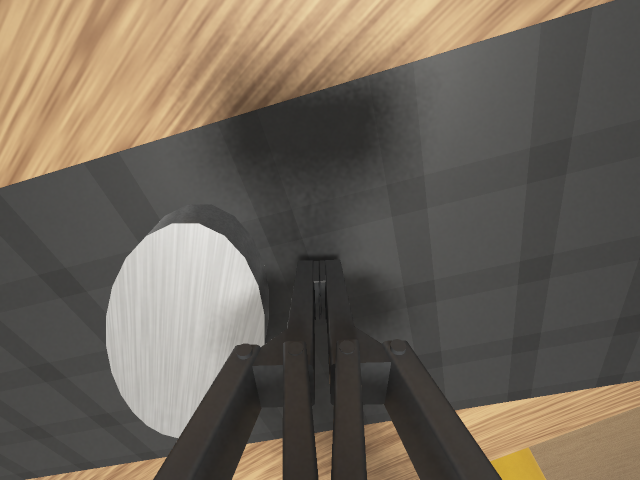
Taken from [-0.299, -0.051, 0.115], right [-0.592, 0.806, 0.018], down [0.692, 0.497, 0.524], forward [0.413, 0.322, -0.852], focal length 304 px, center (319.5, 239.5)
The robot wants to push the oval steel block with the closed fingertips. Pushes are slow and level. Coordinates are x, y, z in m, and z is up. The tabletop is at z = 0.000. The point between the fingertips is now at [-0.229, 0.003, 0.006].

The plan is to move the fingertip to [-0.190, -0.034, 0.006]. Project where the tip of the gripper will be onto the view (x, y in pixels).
[207, 298]

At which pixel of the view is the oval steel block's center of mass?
[191, 345]

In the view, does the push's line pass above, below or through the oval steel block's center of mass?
Above it

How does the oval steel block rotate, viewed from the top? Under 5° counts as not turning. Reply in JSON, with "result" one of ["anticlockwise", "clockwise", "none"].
{"result": "anticlockwise"}

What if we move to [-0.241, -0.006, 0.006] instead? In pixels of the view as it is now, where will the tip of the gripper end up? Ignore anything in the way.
[319, 253]

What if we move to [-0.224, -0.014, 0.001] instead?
[284, 263]

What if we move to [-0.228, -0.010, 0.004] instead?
[295, 266]

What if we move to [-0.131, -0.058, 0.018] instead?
[103, 366]

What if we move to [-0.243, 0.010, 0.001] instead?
[349, 260]

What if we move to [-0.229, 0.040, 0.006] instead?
[381, 314]
